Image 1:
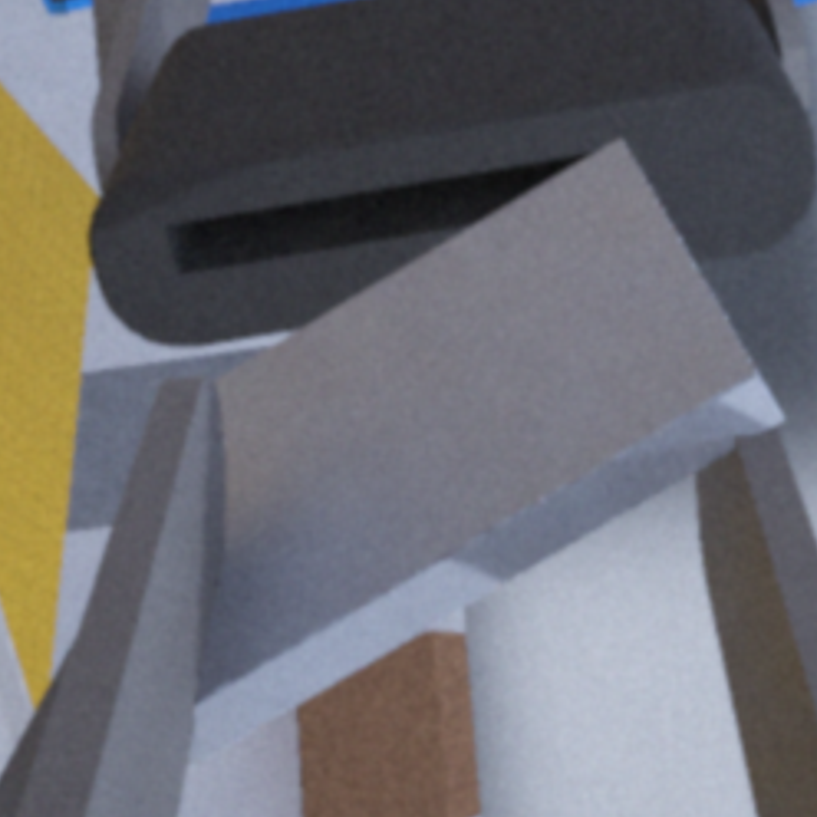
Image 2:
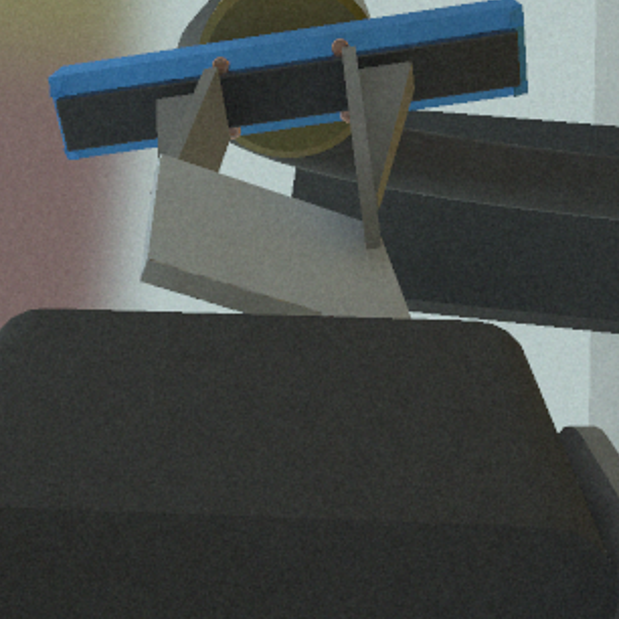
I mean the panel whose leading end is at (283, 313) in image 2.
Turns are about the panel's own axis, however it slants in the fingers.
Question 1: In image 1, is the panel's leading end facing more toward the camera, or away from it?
Away
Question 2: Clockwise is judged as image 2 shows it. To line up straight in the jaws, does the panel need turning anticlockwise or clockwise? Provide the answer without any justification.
Anticlockwise
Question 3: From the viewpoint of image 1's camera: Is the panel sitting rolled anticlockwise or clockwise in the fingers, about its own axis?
Anticlockwise
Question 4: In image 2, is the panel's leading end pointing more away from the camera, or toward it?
Toward
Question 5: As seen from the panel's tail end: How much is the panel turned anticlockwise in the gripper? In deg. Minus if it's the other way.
30
